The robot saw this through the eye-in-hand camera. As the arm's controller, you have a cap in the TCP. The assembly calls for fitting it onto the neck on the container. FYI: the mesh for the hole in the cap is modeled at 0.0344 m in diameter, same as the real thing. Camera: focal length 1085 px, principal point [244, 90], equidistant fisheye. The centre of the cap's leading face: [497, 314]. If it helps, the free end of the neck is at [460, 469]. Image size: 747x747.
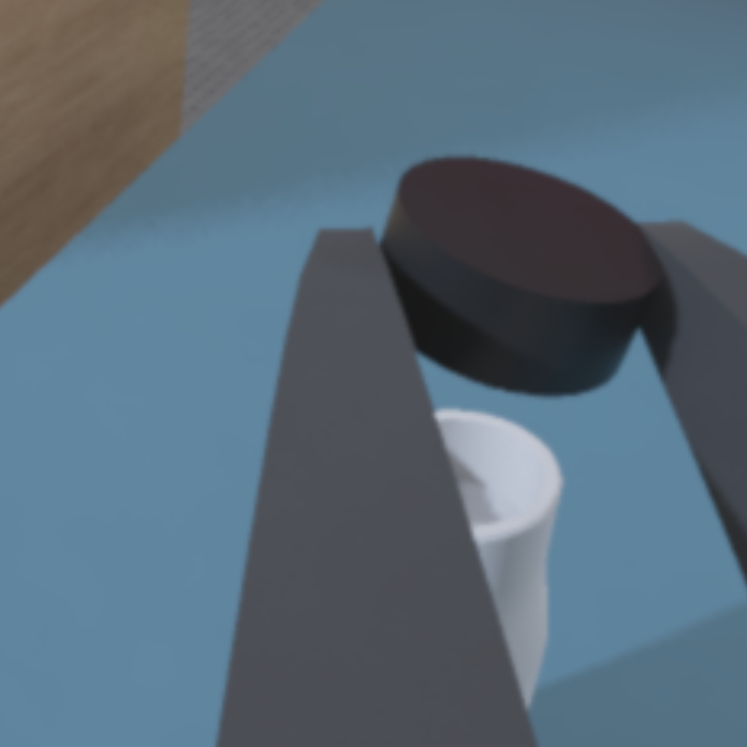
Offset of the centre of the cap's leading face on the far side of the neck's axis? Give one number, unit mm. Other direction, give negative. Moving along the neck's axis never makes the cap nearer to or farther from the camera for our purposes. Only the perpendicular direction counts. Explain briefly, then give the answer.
Leading end at [497, 314], neck at [460, 469]
Gap along the axis ≈ 34.9 mm
Pushed straight on, it lands at [471, 501]
Its miss has a component of 31.0 px closer to the camera
Scale that way ≈ 4.03 px/mm
Offset = 31.0 / 4.03 = 7.7 mm
Answer: -7.7
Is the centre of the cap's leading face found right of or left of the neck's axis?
right
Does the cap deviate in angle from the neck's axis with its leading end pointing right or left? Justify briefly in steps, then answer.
Leading end at [497, 314]
10 mm back along its center line: [521, 253]
If it were straight, that would be at [505, 250]
The difference has a component of 15.7 px right
At about 7.37 px/mm, that's 15.7 / 7.37 = 2.1 mm
Its tail end leans asin(2.1 / 10) = 12° that way, so its leading end points left
Answer: left
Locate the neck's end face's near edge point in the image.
[450, 535]
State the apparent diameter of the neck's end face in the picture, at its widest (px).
196 px
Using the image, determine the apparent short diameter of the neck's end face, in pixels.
124 px
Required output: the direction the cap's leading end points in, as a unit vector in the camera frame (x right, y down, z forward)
[-0.21, 0.90, 0.37]
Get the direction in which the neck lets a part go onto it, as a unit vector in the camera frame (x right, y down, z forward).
[0.00, 0.94, 0.35]
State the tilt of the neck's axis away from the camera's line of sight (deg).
50°
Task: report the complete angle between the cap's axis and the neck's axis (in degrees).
12°
